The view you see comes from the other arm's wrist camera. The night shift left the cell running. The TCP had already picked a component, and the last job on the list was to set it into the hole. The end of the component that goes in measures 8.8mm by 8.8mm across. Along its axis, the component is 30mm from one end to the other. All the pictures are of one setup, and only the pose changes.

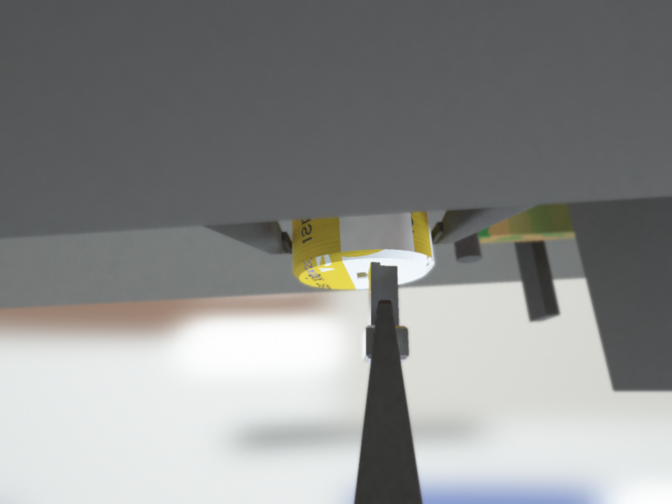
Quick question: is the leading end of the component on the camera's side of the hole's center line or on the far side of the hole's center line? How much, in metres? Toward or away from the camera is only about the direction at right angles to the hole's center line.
0.028 m to the camera's side
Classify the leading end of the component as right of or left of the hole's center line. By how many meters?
0.005 m right
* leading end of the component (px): (383, 266)
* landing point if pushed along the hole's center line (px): (382, 253)

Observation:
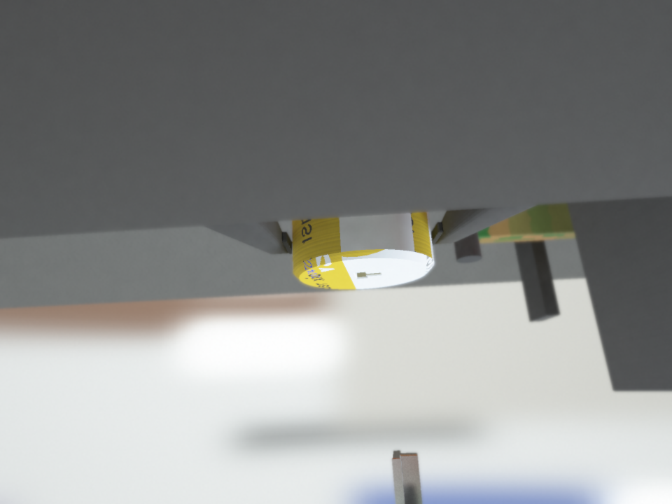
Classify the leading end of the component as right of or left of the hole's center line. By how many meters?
0.008 m right
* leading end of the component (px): (404, 453)
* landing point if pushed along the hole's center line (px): (389, 273)

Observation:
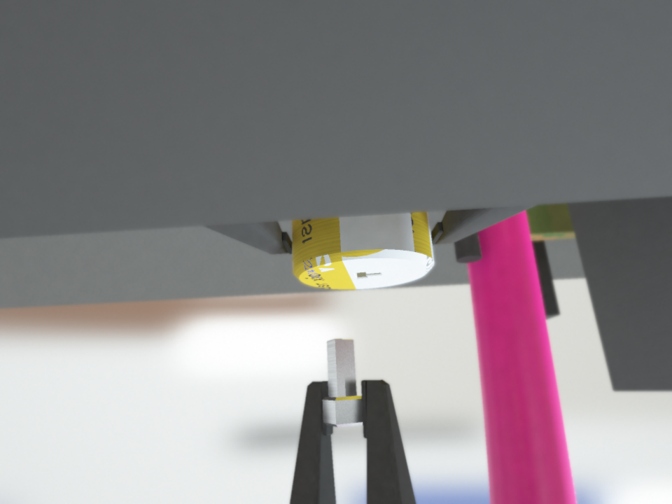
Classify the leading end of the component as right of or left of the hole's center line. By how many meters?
0.012 m left
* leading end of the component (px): (341, 339)
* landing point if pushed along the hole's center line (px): (338, 276)

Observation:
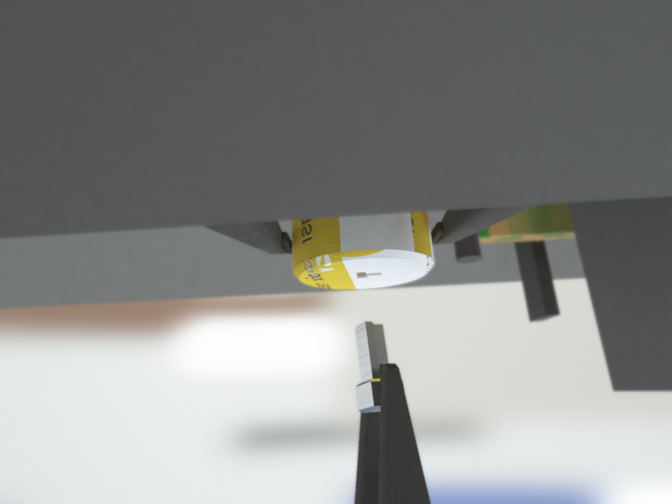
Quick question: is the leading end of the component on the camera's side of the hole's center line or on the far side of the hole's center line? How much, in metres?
0.004 m to the camera's side
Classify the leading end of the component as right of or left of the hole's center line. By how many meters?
0.001 m left
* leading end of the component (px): (370, 324)
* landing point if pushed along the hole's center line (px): (366, 272)

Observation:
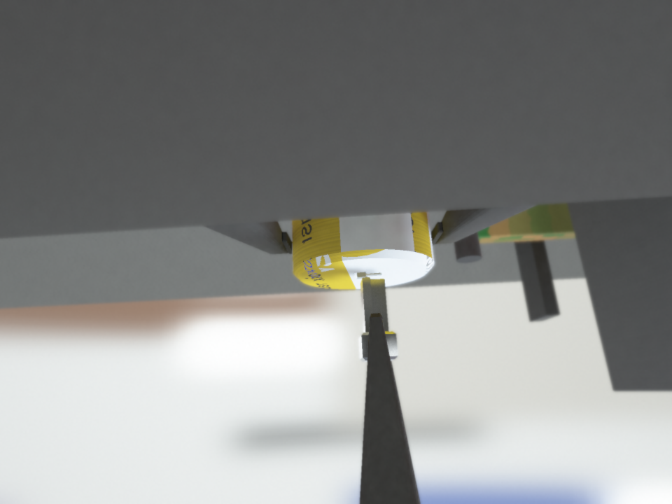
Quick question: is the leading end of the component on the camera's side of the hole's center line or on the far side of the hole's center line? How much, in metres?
0.004 m to the camera's side
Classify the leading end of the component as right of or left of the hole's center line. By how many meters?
0.002 m right
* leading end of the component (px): (372, 279)
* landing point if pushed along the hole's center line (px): (372, 272)

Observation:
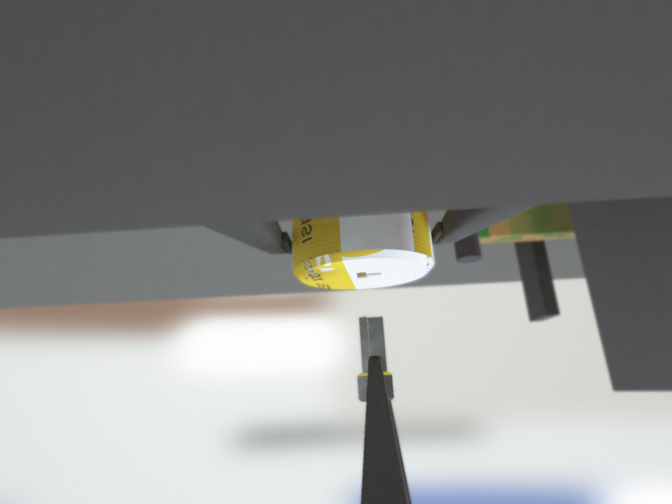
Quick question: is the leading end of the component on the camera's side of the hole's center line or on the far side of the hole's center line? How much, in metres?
0.000 m
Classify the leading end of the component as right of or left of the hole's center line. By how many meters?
0.000 m
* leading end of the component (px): (371, 317)
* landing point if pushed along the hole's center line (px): (368, 275)

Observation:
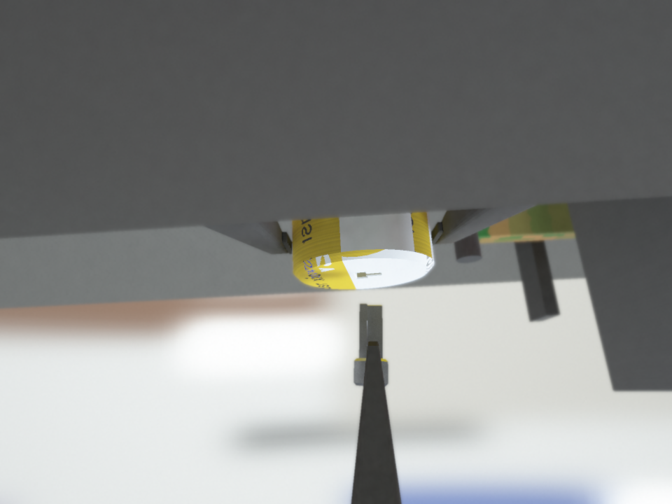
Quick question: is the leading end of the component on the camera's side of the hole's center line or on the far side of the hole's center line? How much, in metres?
0.002 m to the far side
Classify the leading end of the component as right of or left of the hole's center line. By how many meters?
0.000 m
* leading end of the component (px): (371, 305)
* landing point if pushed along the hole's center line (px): (368, 276)

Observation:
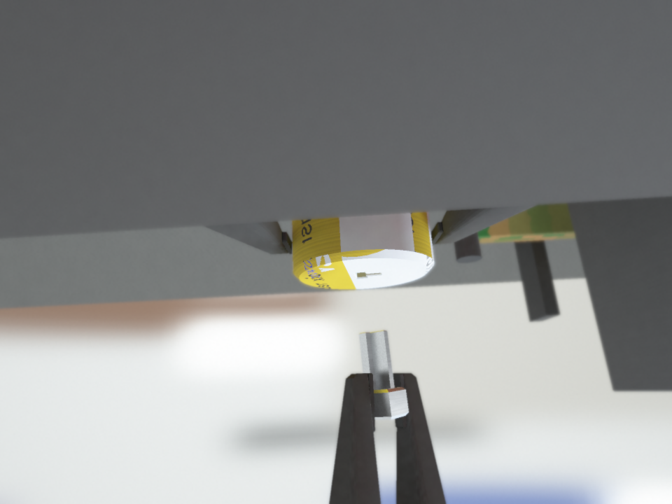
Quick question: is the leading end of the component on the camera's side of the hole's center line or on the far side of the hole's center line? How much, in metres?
0.003 m to the camera's side
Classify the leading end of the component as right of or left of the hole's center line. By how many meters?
0.001 m right
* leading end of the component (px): (375, 331)
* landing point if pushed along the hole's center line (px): (370, 272)
